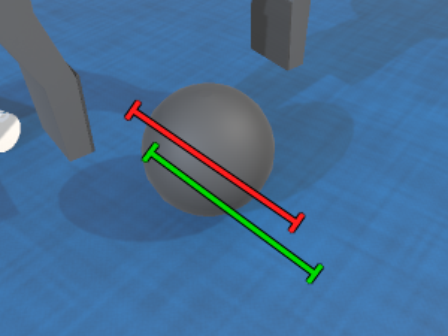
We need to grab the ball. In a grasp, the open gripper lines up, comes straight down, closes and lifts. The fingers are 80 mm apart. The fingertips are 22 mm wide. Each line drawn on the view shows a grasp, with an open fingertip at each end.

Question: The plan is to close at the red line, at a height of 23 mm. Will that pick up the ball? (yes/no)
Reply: yes
